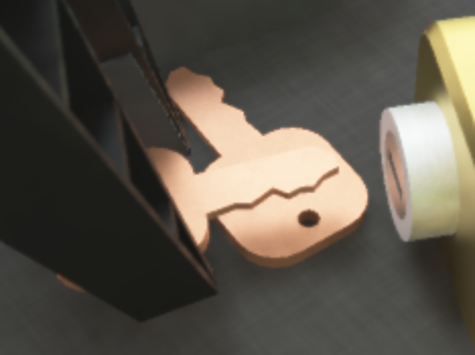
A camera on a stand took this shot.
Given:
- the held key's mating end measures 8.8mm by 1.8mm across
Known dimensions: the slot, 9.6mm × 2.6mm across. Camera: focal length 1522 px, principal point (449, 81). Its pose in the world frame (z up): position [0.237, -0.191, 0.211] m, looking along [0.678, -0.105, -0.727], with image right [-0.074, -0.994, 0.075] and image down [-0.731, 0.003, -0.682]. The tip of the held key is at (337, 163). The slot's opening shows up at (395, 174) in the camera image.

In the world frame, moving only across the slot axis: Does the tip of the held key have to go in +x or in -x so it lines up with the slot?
-x

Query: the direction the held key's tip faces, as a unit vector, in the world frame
[0.25, -0.97, 0.06]

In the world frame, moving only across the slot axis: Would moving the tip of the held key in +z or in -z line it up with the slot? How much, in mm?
+z, 3.8 mm

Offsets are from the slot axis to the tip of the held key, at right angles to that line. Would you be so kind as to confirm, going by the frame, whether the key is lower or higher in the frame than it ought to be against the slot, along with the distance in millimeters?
Higher, 3.3 mm

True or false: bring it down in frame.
True

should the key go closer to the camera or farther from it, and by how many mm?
closer to the camera, 7.5 mm

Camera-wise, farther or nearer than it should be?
Farther

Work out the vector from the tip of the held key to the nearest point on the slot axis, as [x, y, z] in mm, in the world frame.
[-7.2, -1.3, 3.8]

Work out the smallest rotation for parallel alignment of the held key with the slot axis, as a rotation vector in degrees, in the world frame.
[4, 1, -4]
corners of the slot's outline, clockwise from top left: (389, 147), (402, 192), (402, 202), (388, 158)
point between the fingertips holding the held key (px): (165, 225)
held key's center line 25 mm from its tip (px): (189, 201)
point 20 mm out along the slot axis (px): (274, 193)
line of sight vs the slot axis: 79.4°
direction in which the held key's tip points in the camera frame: [0.95, -0.23, 0.23]

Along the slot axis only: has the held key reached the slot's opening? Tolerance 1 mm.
no
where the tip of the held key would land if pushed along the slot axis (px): (384, 156)
